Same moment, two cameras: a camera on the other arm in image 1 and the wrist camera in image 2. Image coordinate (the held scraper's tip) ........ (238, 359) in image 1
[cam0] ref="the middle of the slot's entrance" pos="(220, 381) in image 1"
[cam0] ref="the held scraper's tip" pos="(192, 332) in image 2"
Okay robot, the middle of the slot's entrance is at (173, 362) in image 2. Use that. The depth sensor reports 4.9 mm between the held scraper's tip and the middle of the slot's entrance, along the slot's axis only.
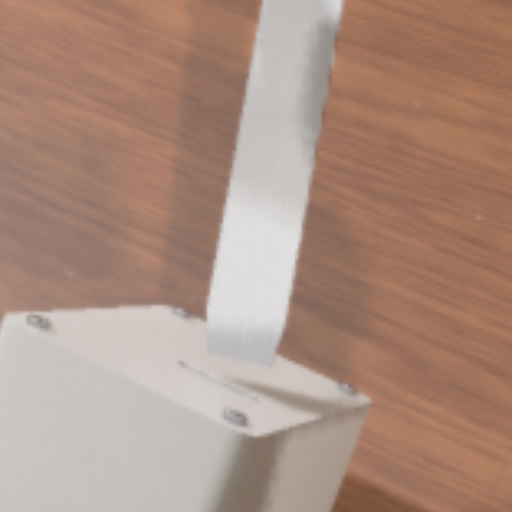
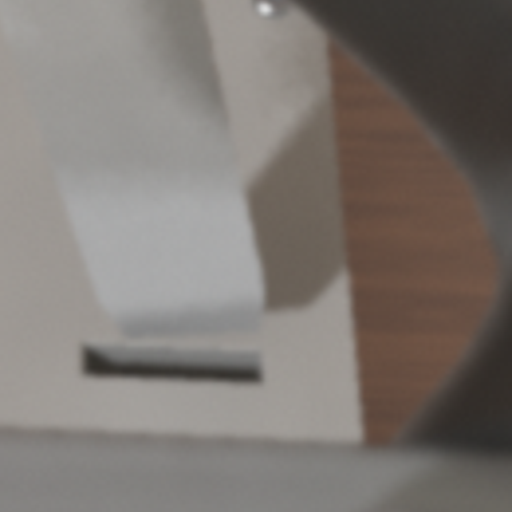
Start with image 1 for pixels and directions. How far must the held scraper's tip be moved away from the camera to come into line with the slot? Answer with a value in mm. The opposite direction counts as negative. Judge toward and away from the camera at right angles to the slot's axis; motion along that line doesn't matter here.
-0.2

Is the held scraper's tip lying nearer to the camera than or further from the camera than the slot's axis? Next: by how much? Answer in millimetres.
0.2 mm further

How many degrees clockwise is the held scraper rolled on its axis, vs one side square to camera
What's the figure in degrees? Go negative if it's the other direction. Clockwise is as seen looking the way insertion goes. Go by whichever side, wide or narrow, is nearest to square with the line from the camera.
+19

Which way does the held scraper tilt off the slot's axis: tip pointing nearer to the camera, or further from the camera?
Nearer

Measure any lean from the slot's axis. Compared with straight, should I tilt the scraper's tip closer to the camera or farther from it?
Farther from the camera.
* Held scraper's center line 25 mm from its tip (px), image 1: (263, 223)
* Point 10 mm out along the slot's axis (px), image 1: (239, 330)
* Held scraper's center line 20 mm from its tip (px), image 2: (162, 227)
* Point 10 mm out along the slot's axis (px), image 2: (179, 313)
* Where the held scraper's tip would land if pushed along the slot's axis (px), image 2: (189, 355)
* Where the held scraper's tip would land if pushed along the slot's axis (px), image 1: (229, 385)
